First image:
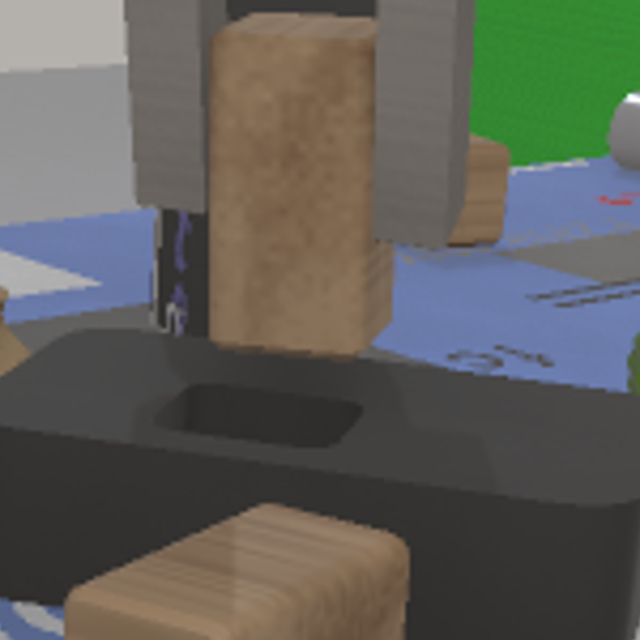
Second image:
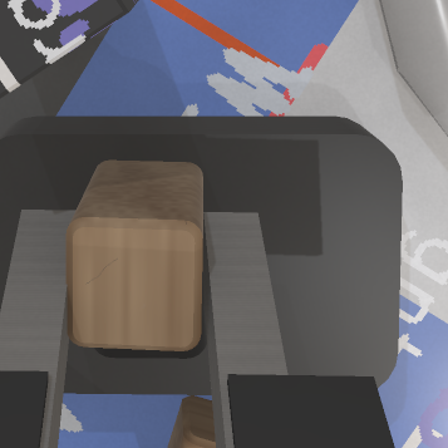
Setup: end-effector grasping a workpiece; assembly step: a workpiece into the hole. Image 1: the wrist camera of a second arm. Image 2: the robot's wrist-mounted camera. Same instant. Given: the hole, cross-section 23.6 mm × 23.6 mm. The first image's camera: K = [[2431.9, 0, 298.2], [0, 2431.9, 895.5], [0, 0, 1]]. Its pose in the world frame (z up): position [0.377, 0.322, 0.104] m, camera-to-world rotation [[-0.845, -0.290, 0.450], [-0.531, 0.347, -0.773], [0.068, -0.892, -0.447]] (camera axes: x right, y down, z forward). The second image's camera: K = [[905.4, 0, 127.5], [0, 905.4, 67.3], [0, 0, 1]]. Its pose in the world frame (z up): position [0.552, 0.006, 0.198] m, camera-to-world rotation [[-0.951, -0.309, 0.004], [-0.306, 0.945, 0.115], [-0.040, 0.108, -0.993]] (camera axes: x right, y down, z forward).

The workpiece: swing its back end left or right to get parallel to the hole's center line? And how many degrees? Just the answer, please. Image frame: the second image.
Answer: 2 degrees right
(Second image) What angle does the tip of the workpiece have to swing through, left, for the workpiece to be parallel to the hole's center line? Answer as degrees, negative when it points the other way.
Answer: 2
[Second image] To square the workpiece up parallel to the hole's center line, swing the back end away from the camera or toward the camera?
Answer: Toward
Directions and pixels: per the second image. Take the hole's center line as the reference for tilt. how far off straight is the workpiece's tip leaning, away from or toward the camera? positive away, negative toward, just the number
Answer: -2°
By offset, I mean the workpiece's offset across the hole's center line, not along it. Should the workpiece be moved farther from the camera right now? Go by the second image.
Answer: Yes
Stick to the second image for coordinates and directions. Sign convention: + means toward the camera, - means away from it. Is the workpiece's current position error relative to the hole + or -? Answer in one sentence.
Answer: The error is +.
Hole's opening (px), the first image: [259, 414]
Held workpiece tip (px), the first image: [301, 337]
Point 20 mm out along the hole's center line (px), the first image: [269, 252]
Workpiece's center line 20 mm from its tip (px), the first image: [304, 180]
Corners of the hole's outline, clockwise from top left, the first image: [140, 426], [194, 380], [372, 403], [330, 452]
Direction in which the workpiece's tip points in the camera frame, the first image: [-0.02, 0.89, 0.46]
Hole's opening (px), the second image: [148, 301]
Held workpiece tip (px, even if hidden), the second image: [148, 212]
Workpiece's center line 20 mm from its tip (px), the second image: [141, 246]
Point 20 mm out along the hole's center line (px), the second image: [147, 342]
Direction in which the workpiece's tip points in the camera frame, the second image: [0.08, -0.14, 0.99]
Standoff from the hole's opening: 5.3 mm
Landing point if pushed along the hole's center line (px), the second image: [149, 205]
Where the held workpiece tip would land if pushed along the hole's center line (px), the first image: [298, 377]
